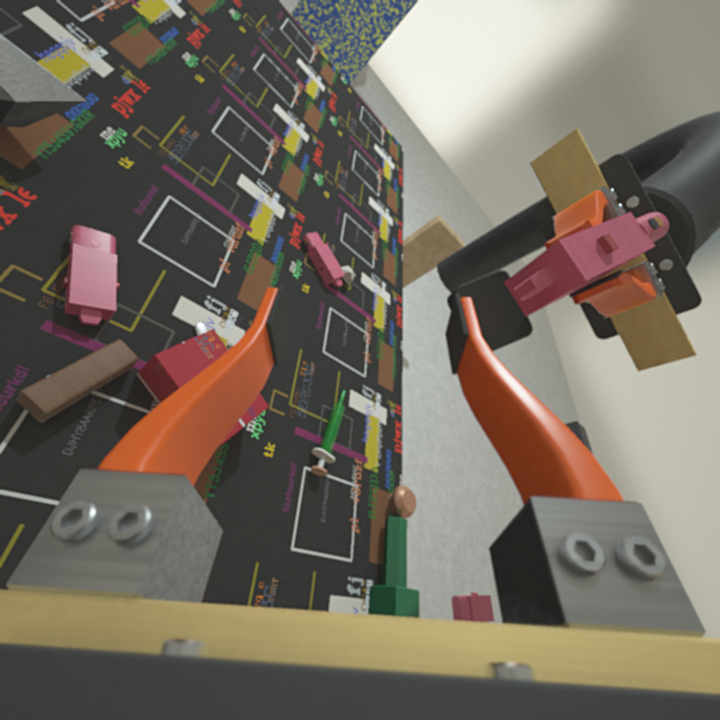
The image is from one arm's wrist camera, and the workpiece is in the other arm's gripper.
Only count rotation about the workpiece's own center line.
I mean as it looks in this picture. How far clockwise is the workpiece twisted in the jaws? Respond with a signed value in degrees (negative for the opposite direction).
-6.9
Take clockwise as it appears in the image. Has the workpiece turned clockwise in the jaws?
no
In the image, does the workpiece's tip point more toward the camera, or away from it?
toward
